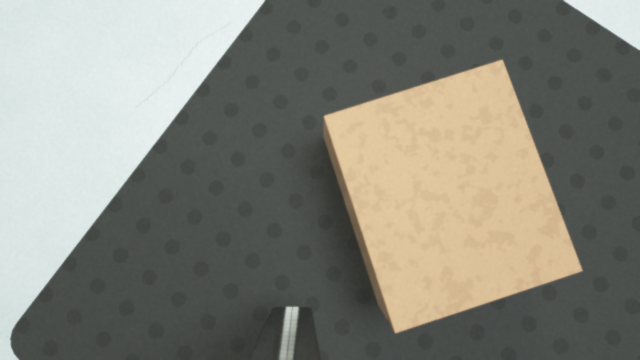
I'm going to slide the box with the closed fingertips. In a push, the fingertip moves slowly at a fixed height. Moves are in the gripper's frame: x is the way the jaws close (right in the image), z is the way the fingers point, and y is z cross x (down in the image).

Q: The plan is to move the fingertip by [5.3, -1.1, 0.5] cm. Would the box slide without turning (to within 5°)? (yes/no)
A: no
